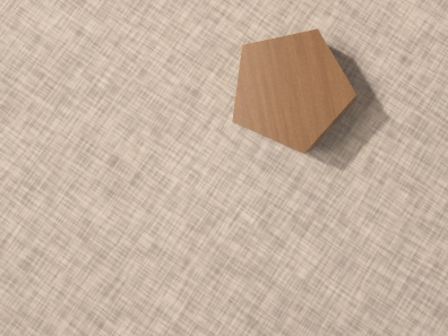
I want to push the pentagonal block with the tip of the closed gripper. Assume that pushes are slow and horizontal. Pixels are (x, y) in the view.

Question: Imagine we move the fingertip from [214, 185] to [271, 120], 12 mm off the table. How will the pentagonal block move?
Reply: It slides along with almost no turn.
